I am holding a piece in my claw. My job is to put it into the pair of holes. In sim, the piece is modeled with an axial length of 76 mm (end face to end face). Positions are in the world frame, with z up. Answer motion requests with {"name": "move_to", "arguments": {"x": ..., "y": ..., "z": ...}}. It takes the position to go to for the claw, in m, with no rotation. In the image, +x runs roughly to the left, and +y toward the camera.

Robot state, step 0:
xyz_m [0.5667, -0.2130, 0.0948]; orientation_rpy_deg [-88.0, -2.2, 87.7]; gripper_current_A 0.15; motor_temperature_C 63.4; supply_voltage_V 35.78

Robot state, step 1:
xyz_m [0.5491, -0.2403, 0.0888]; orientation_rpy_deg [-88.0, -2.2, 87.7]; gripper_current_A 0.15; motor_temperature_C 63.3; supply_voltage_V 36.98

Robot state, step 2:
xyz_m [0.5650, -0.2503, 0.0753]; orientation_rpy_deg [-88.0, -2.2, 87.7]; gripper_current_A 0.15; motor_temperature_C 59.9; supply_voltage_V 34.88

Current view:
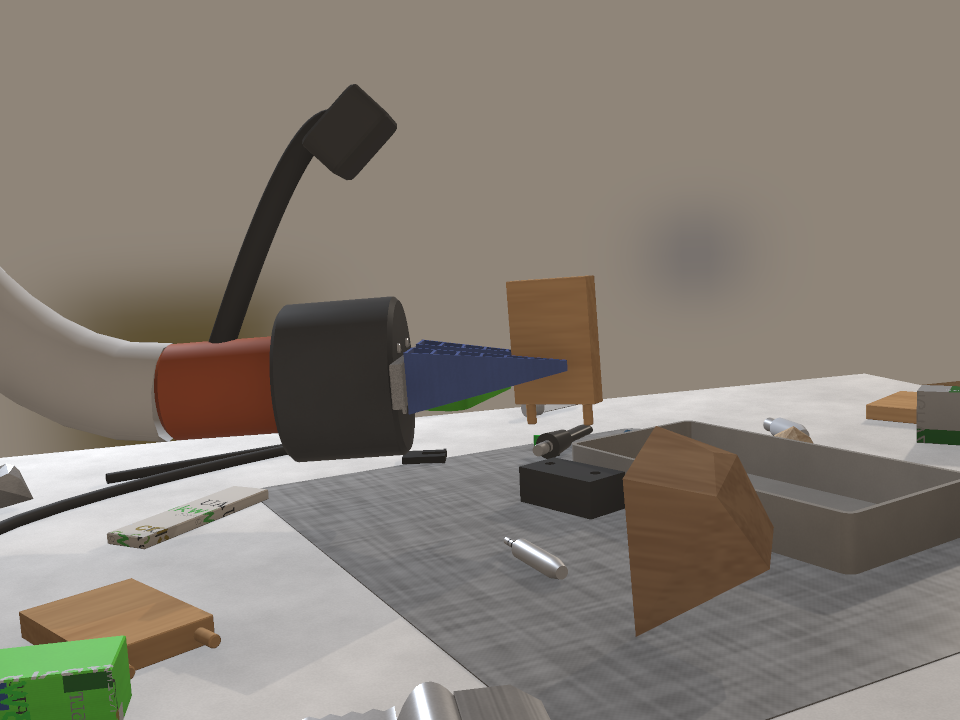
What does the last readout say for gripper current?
0.15 A
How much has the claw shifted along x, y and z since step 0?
[-0.0017, -0.0373, -0.0195]
